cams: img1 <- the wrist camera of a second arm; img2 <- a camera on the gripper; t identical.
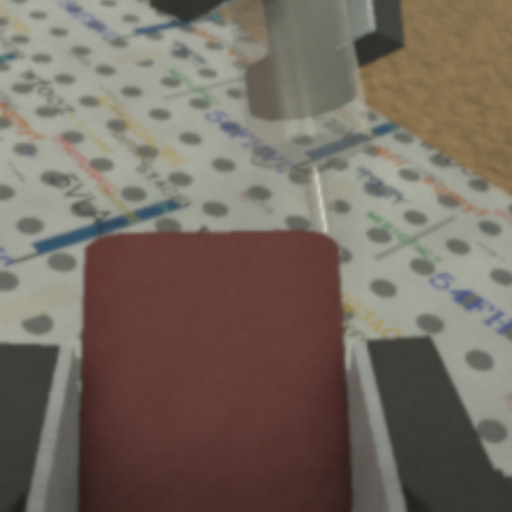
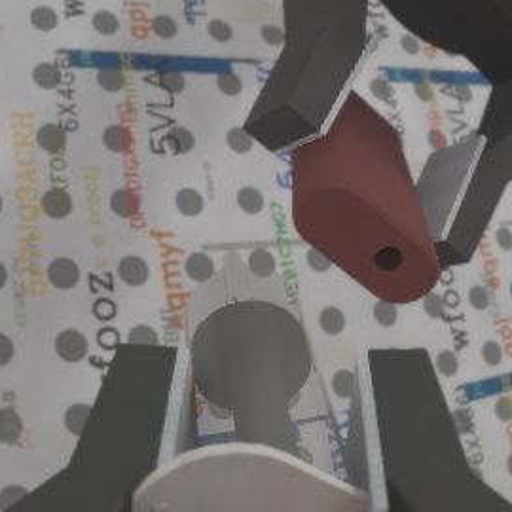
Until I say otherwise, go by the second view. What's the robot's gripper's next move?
Tilt the gripped piece's rear end 9° left, pivoting on its tip. Move the gripped piece 28.6 mm right and 3.8 mm away from the camera. Then guide it straight in.
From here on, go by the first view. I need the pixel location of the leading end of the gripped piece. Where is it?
(329, 258)
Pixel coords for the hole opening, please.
(177, 243)
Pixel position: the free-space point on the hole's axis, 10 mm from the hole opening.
(177, 173)
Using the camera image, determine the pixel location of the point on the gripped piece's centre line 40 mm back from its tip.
(288, 19)
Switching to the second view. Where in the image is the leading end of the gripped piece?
(231, 258)
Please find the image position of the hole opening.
(388, 259)
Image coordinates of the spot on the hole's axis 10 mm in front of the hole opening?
(395, 289)
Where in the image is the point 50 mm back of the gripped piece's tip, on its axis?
(270, 460)
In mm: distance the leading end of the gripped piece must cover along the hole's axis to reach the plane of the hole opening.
2.5 mm
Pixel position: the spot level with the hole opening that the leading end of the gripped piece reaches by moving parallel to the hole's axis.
(232, 251)
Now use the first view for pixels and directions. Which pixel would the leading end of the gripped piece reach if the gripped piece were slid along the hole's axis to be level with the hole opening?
(330, 273)
